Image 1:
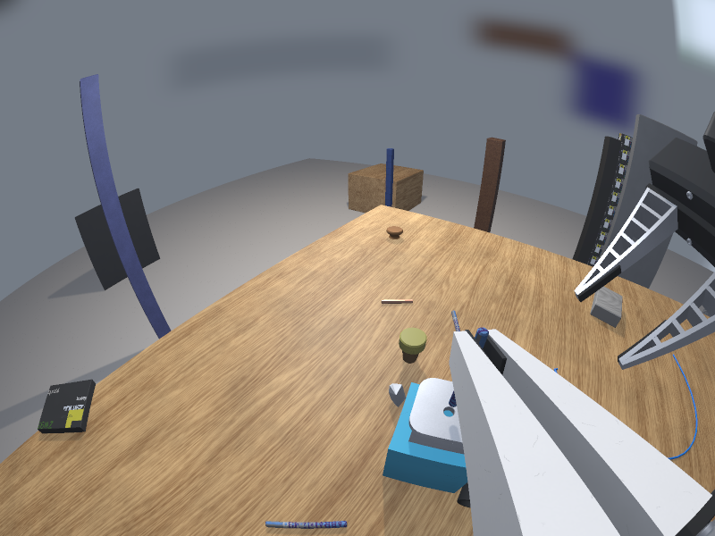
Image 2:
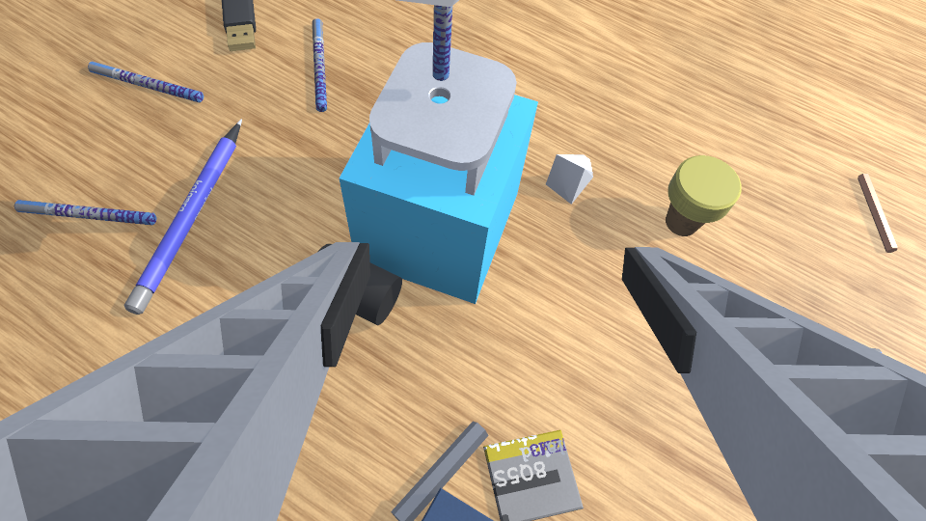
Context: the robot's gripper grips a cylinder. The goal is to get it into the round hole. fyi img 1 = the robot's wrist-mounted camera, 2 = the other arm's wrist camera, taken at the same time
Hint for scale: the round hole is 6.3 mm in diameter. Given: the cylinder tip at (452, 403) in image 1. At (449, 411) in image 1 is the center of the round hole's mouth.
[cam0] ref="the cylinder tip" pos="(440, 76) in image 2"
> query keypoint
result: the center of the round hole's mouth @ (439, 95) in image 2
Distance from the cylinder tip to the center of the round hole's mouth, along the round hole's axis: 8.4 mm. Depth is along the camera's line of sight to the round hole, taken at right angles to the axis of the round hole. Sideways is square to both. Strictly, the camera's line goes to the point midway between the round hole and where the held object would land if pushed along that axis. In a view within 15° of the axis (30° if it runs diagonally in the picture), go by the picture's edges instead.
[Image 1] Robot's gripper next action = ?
It's lined up and straight, so slide it straight in.

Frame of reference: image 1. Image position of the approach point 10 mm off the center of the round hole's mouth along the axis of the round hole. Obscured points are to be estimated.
(453, 402)

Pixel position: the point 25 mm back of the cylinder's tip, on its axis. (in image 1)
(465, 376)

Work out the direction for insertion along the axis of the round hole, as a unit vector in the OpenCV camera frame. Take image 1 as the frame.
[0.00, 0.84, 0.54]

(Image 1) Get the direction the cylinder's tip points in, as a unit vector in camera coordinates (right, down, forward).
[0.00, 0.84, 0.54]

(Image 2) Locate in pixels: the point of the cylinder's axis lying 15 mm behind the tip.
(442, 38)

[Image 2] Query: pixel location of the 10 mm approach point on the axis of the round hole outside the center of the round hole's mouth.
(440, 72)

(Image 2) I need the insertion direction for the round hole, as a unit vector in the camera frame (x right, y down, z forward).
[-0.05, 0.47, 0.88]

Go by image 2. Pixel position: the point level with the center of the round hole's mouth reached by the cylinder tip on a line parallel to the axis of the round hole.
(440, 95)

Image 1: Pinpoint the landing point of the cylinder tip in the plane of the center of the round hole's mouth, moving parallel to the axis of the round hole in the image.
(449, 411)
